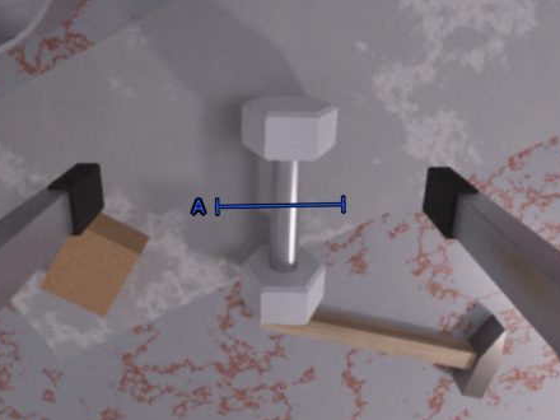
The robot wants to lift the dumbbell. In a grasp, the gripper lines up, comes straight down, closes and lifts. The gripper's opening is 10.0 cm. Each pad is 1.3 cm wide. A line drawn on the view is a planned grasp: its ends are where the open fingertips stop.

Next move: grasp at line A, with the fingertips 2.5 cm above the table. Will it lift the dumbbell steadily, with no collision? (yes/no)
yes
